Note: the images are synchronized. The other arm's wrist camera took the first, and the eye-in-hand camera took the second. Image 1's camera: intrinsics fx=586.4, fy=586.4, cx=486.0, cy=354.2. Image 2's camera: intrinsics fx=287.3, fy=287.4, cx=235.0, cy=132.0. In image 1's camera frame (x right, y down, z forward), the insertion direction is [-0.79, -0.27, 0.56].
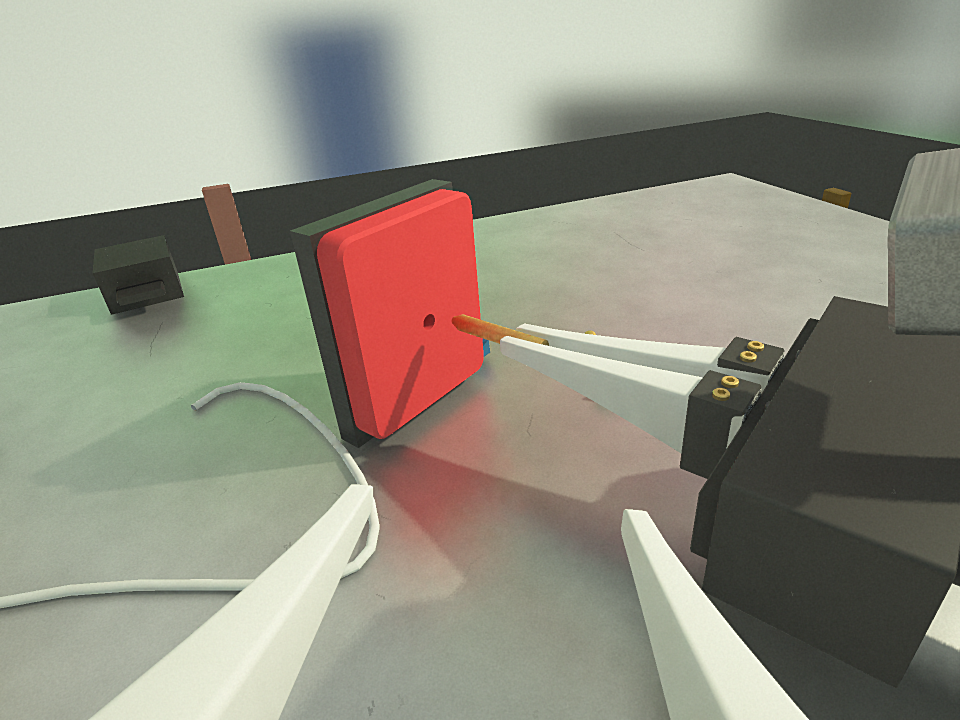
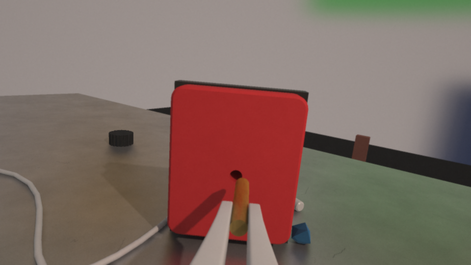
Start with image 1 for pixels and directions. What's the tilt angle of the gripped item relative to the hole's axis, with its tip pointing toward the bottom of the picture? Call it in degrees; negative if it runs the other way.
0
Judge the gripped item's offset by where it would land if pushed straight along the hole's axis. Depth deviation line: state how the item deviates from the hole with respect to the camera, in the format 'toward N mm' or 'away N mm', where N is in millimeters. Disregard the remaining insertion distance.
away 2.2 mm
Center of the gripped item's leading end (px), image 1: (454, 320)
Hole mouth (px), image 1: (429, 322)
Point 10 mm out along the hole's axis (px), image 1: (445, 327)
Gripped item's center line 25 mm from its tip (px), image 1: (497, 333)
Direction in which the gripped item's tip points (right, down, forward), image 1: [-0.79, -0.27, 0.56]
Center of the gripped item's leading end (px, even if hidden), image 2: (242, 181)
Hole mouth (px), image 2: (235, 176)
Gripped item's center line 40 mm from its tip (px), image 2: (239, 216)
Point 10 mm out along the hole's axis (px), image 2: (234, 182)
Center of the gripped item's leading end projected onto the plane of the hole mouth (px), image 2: (243, 173)
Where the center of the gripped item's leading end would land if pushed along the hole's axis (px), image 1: (434, 314)
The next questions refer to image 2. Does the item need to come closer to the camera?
No.
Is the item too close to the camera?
Yes.
